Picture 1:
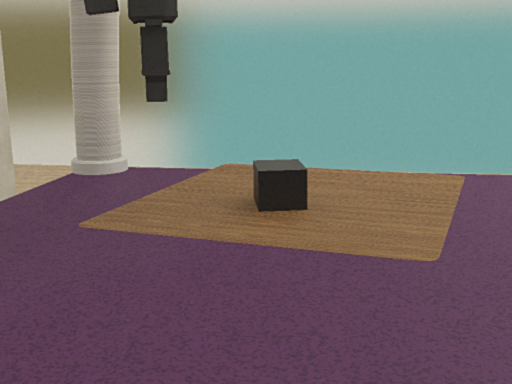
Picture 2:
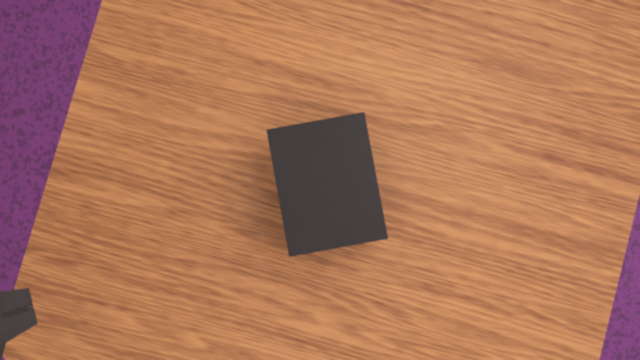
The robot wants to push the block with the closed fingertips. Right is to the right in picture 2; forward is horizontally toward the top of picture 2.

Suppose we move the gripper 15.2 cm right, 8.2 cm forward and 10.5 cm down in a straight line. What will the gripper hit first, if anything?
The block
